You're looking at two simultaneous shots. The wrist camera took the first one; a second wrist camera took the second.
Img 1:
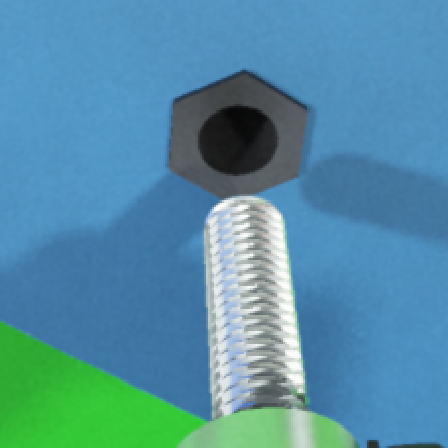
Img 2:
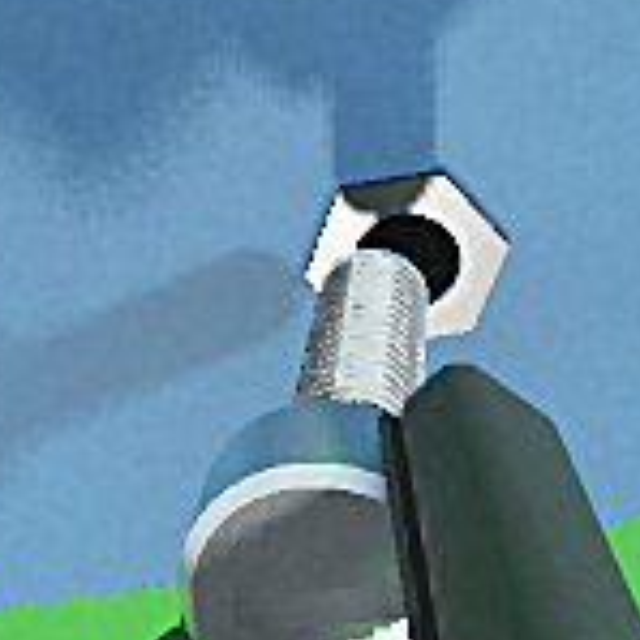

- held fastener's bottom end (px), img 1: (243,224)
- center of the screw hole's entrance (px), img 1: (237,141)
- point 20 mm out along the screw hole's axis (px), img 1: (247,235)
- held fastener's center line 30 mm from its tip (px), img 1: (262,434)
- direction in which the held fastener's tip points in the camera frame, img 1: [-0.05, -0.57, 0.82]
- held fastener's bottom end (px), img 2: (374,297)
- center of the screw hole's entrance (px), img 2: (406,262)
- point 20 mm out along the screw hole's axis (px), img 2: (416,382)
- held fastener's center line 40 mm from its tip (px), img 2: (329,580)
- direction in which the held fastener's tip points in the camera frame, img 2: [0.13, -0.24, 0.96]
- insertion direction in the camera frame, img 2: [0.04, -0.32, 0.95]
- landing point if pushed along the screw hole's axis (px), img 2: (371,233)
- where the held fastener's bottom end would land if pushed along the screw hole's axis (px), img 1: (238,171)
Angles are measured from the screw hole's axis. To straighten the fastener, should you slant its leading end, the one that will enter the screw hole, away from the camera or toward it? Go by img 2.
toward
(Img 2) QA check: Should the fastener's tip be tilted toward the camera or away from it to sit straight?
The tip should be tilted 5° toward the camera.
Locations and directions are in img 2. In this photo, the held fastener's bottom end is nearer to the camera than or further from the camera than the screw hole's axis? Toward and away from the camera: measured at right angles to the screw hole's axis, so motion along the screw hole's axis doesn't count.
nearer
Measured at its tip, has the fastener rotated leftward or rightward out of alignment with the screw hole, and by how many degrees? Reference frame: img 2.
Rightward, 5°
